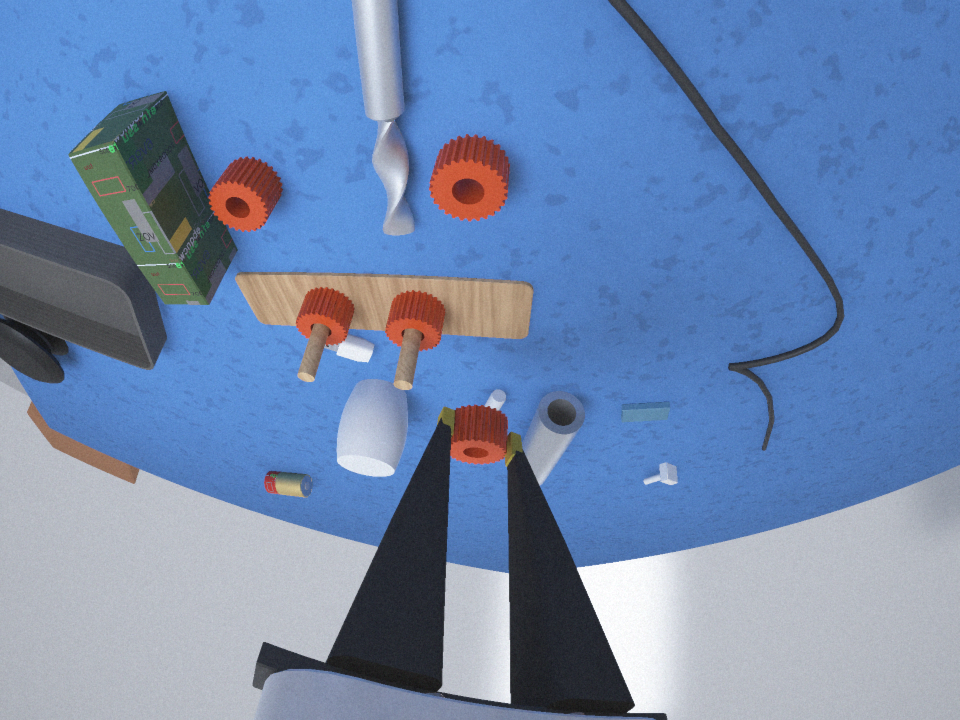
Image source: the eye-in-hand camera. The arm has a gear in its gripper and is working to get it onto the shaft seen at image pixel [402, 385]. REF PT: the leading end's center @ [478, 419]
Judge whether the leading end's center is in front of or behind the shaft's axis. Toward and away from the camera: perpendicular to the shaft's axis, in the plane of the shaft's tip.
behind

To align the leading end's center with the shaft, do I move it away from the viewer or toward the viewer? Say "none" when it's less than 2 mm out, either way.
toward

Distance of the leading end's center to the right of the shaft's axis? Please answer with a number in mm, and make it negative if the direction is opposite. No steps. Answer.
34.6

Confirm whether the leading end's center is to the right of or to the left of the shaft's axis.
right
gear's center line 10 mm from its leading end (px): [476, 439]
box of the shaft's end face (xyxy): [393, 380, 412, 390]
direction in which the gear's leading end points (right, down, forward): [0.06, -0.82, 0.57]
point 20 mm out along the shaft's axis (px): [394, 427]
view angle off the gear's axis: 62°
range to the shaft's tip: 20.5 cm
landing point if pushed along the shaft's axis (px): [479, 405]
